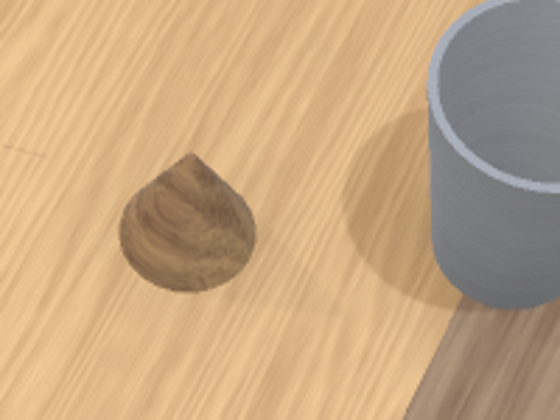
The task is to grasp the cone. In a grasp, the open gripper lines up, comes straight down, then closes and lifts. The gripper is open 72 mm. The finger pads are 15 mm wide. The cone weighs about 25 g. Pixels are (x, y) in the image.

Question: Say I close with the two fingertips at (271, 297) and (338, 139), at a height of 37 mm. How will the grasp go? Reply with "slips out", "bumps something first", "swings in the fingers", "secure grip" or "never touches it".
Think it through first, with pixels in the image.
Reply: Way in: clear.
Between the pads: nothing. They close 27 mm to the side of it.
Answer: never touches it
